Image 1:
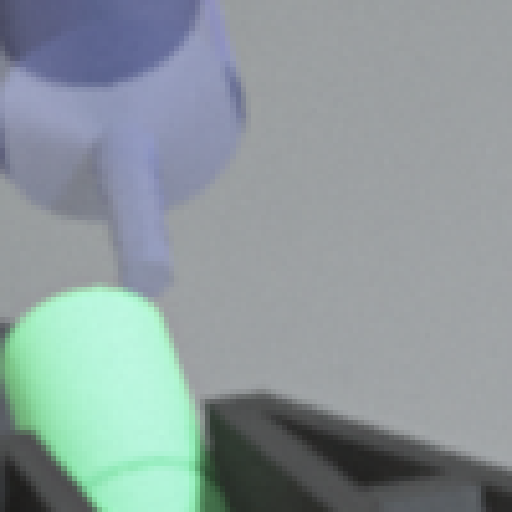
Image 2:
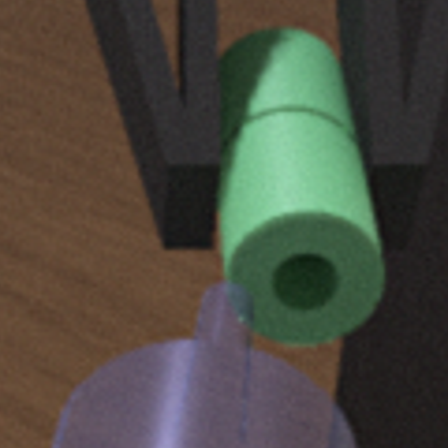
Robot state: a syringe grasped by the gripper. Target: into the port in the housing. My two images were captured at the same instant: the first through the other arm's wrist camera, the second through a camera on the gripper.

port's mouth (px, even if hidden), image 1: (81, 347)
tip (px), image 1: (147, 280)
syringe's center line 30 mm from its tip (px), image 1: (101, 38)
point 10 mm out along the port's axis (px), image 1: (50, 254)
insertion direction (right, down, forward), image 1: [0.13, 0.68, -0.72]
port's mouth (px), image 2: (305, 282)
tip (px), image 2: (228, 303)
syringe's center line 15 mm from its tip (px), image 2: (210, 430)
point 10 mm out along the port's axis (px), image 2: (316, 355)
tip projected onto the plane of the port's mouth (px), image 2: (225, 270)
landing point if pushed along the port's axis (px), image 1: (163, 324)

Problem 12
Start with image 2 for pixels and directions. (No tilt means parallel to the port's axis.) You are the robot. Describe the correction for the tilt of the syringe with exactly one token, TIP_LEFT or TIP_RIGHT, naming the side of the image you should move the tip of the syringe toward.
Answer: TIP_LEFT

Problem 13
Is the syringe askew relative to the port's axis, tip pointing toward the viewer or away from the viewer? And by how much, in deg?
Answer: toward, 2°

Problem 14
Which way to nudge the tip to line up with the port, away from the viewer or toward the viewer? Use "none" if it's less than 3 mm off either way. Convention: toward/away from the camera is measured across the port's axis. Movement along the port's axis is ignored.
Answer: none

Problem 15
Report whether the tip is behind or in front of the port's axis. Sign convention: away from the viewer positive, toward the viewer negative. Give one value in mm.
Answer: -2

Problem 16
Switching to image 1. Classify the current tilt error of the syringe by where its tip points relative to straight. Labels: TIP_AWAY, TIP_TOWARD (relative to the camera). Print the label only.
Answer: TIP_TOWARD

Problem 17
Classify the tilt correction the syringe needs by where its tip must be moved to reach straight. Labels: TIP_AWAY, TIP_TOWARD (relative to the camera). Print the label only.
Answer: TIP_AWAY
